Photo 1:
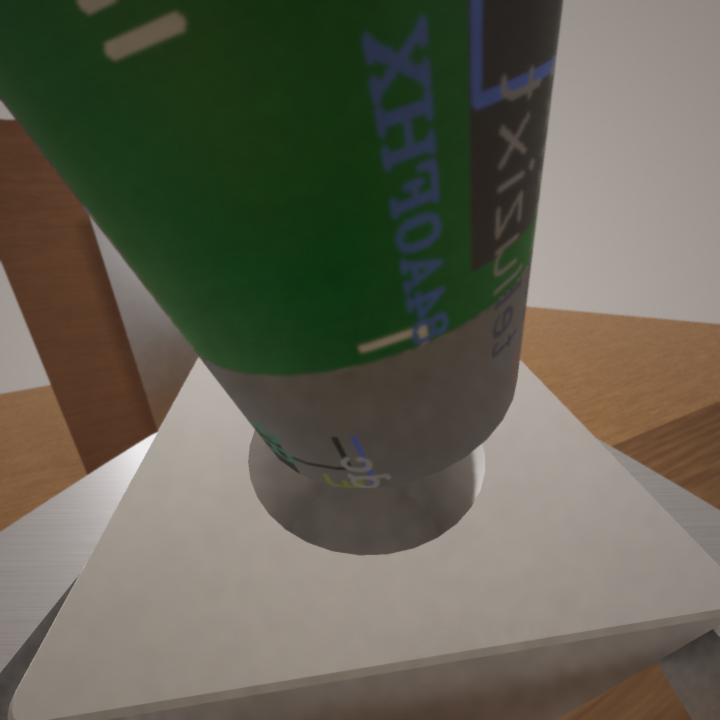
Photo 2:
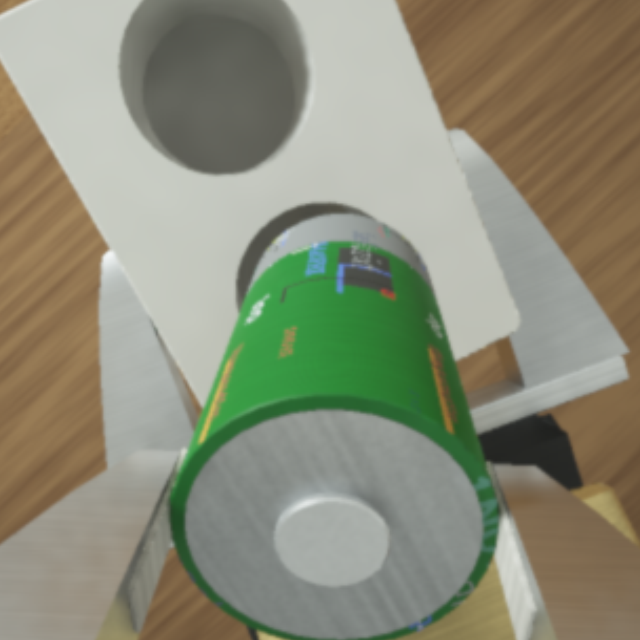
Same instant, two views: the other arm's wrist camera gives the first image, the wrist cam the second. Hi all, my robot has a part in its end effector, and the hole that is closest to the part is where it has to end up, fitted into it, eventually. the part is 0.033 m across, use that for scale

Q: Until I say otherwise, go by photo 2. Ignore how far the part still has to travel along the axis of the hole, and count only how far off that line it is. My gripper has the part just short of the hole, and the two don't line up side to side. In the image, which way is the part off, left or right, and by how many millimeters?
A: Right, 1.4 mm
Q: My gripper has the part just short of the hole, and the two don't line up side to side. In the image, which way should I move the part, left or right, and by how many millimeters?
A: Left, 1.4 mm
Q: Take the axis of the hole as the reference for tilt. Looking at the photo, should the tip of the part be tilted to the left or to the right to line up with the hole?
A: To the left.
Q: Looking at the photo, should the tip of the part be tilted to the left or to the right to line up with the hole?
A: To the left.
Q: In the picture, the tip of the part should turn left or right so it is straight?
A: left
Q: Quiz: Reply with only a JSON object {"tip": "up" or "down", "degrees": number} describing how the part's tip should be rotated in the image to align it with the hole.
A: {"tip": "down", "degrees": 12}
